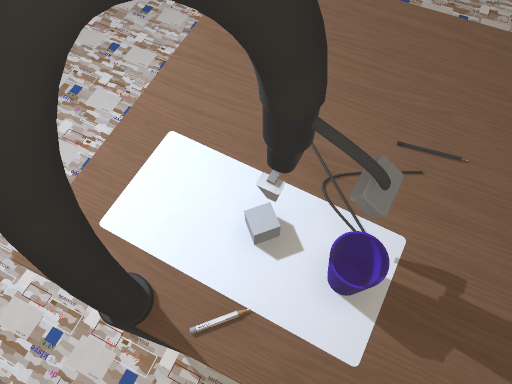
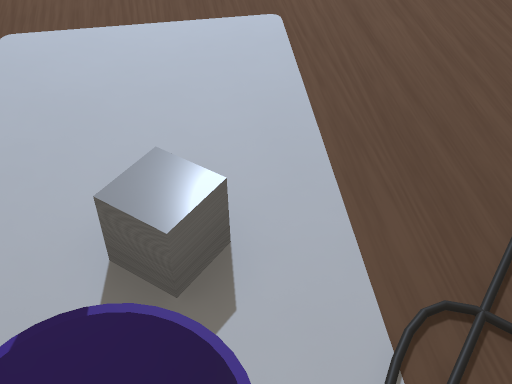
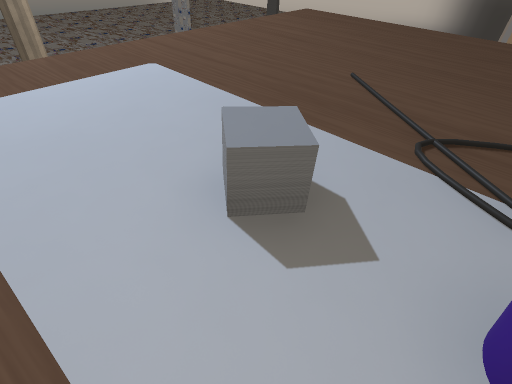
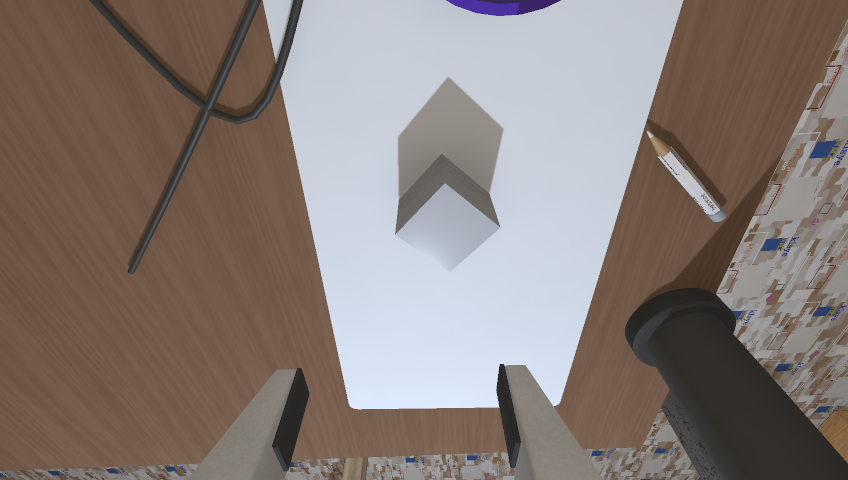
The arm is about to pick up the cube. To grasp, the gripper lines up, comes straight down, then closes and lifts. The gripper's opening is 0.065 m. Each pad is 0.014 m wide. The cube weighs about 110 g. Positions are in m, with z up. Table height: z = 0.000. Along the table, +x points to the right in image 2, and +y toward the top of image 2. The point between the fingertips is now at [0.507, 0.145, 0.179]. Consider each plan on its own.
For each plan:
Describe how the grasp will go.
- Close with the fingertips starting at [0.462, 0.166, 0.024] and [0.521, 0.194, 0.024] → A finger hits the cube on the way in.
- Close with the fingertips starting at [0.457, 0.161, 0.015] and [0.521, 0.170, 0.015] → A finger hits the cube on the way in.
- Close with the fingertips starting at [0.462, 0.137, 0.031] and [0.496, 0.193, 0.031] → It's held firmly, and lifts cleanly.
